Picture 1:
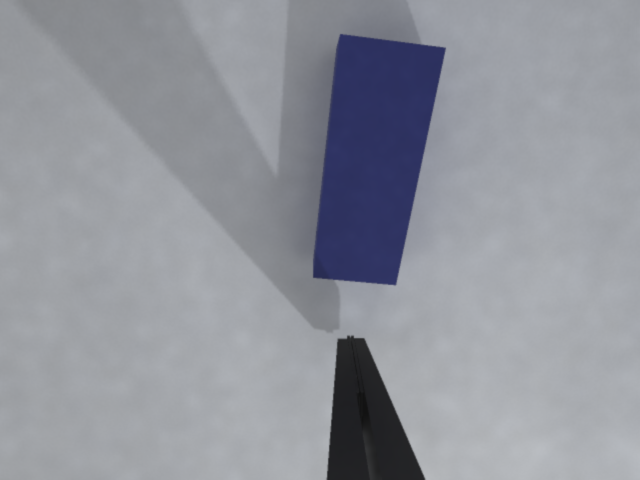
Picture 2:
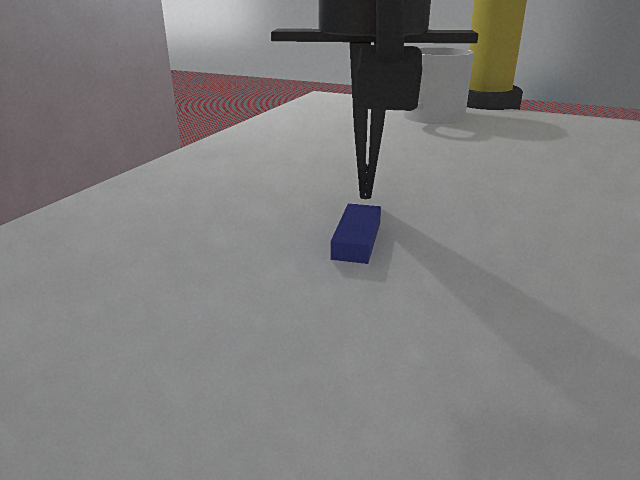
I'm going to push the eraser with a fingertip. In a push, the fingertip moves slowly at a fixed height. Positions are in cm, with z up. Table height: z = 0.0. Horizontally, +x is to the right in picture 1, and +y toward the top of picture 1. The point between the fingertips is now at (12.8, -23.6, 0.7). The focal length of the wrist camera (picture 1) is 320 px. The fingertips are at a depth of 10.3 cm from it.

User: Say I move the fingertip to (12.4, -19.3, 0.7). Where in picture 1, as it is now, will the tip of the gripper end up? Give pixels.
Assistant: (338, 225)

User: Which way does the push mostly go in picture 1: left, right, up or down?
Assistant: up

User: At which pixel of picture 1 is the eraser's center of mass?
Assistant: (367, 172)

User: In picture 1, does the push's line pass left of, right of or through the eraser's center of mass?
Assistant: Left of it

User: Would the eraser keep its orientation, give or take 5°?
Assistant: No
